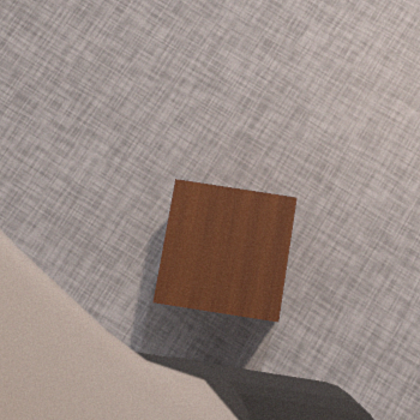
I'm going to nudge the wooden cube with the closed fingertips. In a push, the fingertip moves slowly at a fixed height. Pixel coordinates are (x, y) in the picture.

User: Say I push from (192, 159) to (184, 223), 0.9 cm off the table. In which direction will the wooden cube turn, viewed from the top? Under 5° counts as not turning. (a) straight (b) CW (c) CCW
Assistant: c
